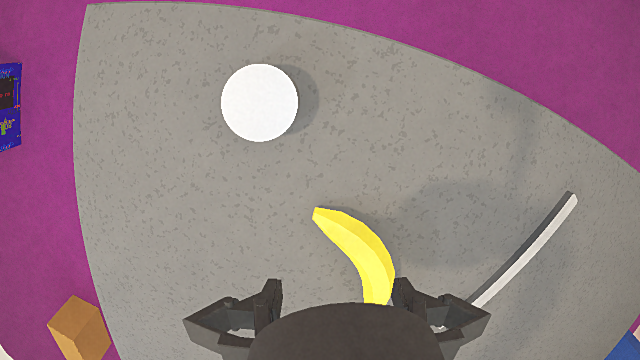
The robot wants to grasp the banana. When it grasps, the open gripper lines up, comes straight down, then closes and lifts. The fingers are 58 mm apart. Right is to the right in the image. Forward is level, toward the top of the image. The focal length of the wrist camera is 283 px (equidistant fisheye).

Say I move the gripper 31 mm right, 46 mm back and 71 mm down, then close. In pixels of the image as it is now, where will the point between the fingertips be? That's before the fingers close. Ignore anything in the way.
(368, 272)

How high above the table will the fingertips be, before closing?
6 mm

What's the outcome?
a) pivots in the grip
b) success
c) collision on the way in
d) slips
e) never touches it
b
